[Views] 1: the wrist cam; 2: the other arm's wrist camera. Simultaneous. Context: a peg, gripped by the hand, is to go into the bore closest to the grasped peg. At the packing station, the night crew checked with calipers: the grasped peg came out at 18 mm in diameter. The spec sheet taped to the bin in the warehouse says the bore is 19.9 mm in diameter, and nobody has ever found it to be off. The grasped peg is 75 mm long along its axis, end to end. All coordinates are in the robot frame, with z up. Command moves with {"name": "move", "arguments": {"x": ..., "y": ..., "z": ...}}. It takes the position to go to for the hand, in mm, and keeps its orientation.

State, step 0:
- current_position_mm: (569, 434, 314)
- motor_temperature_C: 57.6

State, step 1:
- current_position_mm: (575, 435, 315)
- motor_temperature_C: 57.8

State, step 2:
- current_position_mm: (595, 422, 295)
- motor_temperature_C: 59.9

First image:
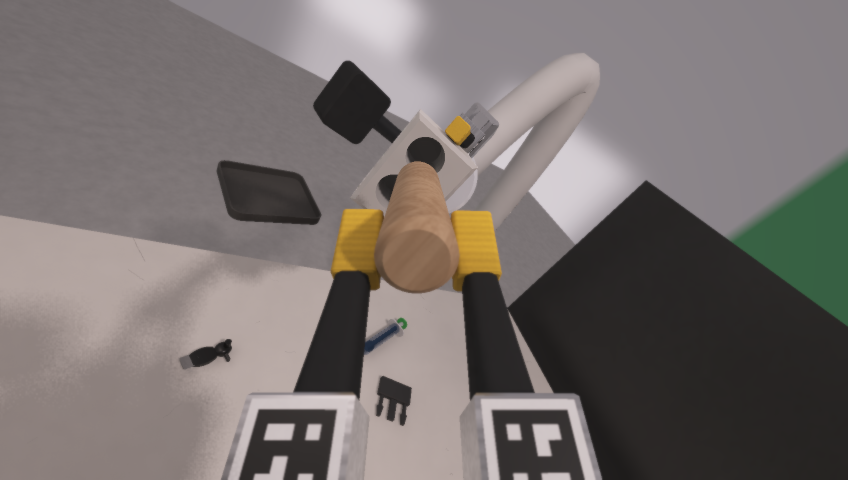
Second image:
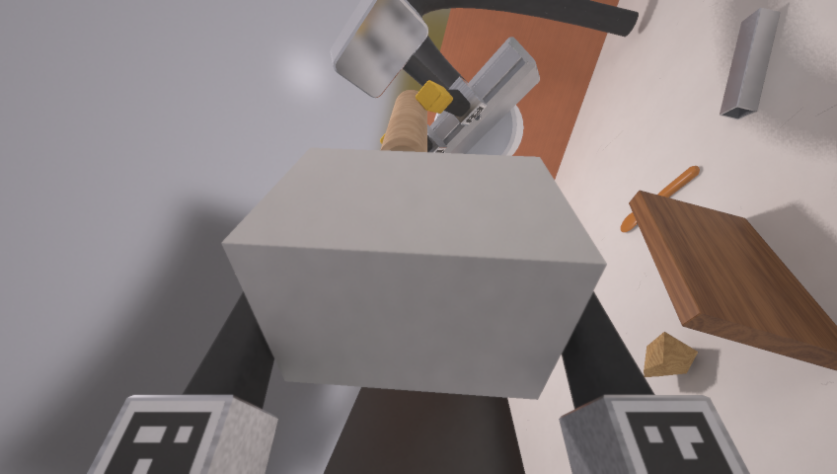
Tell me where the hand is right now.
(595, 422, 295)
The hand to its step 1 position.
{"name": "move", "arguments": {"x": 575, "y": 435, "z": 315}}
